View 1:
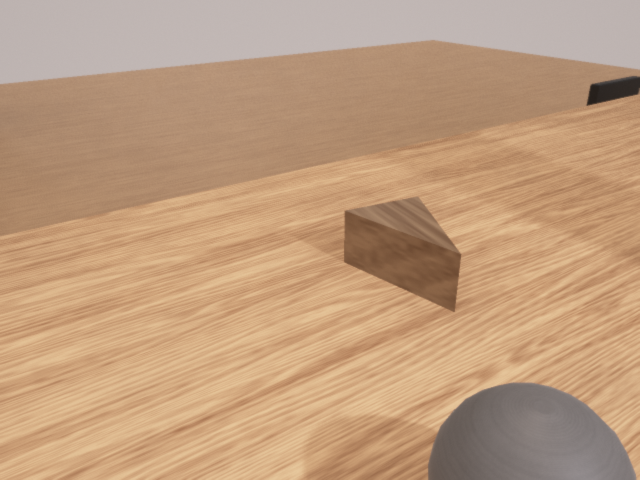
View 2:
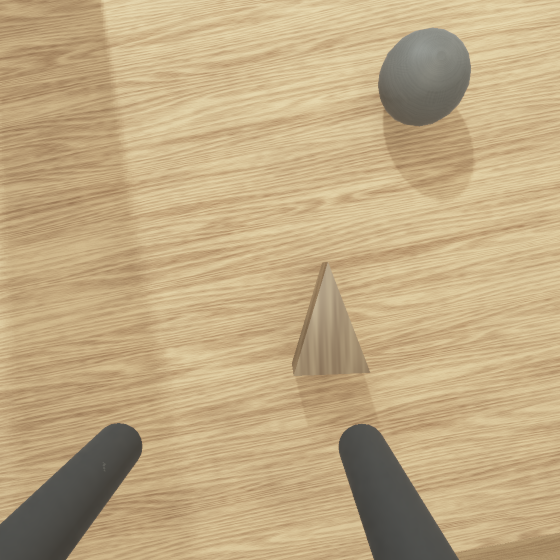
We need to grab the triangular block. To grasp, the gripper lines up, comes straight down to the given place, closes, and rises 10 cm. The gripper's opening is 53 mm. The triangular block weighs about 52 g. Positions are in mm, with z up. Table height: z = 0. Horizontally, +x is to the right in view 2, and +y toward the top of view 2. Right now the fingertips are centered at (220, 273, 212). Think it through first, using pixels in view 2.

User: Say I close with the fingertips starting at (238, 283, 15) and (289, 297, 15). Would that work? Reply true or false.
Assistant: Open fingertips: (288, 316) and (353, 298)
Their height above the table: 15 mm
Way in: clear.
The fingers overlap it by 23 mm from their tips.
Width at the pads: 24 mm
Once gripped, the pads press on it about 20° from head-on.
Weight: about 52 g
Center of mass: (327, 332), 20 mm horizontally from the middle of where it's gripped
The pads can hold that.
Answer: true
